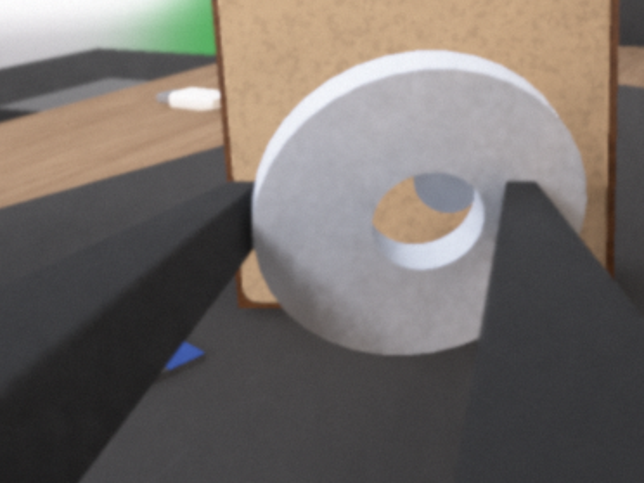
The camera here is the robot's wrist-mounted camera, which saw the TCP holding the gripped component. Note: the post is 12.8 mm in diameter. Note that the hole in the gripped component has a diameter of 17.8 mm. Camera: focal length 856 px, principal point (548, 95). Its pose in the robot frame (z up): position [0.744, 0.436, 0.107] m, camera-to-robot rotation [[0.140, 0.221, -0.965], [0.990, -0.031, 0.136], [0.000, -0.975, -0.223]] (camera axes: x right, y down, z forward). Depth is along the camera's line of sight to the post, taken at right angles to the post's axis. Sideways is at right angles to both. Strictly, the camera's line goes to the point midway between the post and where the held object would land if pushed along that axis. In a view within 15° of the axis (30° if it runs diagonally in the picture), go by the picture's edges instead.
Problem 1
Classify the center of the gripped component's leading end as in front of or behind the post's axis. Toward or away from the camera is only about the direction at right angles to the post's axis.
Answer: in front
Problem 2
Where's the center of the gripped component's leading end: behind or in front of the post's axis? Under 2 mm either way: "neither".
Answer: in front
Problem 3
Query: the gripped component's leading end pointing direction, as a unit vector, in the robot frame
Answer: [-0.97, -0.16, 0.21]
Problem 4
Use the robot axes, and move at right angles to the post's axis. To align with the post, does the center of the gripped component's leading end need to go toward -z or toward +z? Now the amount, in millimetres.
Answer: 3.5 mm -z
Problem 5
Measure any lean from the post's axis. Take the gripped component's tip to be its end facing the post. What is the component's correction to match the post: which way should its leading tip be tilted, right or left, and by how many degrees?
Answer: Right, 20 degrees
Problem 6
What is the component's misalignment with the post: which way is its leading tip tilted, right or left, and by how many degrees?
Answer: Left, 20 degrees
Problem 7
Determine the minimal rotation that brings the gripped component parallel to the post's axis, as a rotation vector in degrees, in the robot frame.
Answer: [-2, -12, -17]
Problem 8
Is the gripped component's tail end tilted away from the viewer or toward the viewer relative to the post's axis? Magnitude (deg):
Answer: 5° away
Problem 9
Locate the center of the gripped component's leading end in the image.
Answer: (421, 198)
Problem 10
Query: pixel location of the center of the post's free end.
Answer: (447, 180)
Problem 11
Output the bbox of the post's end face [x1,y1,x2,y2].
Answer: [413, 148, 481, 212]
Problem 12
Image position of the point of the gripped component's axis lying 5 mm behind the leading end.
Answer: (426, 215)
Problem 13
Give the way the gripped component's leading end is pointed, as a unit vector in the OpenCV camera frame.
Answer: [-0.29, -0.41, 0.86]
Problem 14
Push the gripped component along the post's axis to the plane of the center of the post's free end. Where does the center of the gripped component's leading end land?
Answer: (437, 162)
